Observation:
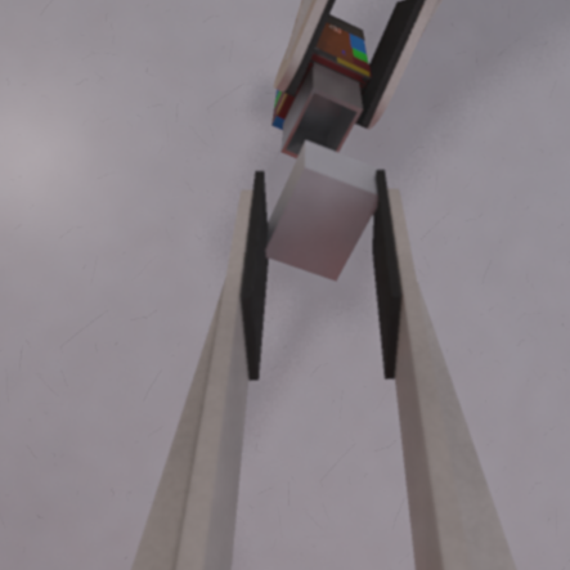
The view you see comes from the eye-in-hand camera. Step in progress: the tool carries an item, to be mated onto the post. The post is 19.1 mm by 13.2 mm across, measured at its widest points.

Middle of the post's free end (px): [320, 131]
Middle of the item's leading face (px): [320, 196]
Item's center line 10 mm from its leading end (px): [321, 221]
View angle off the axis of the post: 24.6°
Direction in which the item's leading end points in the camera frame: [0.00, -0.49, 0.87]
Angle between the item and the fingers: 7.2°
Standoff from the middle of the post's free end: 26.4 mm
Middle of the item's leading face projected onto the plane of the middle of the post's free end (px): [320, 143]
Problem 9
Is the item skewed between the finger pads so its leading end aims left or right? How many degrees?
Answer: 0.0°
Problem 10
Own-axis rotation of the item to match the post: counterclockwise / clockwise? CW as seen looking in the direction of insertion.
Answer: Clockwise
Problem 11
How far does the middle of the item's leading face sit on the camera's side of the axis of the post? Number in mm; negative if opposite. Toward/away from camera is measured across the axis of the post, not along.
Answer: -3.3
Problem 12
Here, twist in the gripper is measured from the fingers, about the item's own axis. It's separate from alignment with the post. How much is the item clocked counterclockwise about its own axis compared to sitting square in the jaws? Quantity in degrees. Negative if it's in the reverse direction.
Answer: -23.6
